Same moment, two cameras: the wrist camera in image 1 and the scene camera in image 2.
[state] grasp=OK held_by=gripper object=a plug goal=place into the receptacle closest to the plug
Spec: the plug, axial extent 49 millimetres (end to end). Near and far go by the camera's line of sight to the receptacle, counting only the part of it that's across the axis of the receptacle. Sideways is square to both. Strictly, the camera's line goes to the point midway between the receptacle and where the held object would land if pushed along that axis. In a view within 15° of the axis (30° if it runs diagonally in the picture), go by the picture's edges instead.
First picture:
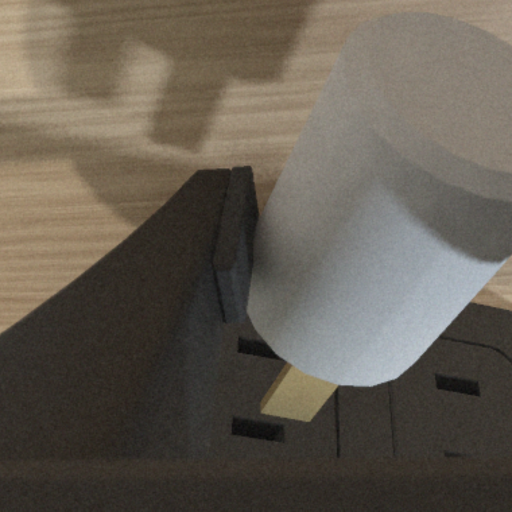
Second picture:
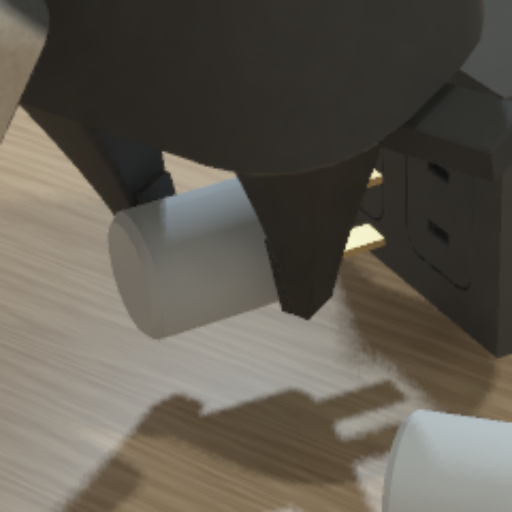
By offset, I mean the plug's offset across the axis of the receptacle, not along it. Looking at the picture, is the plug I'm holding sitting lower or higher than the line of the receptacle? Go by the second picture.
higher

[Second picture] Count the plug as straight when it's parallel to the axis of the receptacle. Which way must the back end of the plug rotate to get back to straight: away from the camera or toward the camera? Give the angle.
Toward the camera, 2.0°

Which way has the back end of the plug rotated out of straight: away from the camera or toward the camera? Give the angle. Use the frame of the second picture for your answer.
Away from the camera, 2.0°

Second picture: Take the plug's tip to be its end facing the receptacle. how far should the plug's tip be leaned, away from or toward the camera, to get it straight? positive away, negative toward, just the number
+2.0°

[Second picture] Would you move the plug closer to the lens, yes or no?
No

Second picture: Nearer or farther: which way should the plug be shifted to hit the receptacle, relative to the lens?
Farther

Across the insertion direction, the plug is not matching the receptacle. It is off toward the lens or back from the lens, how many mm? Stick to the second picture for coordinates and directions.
Toward the lens, 2 mm.
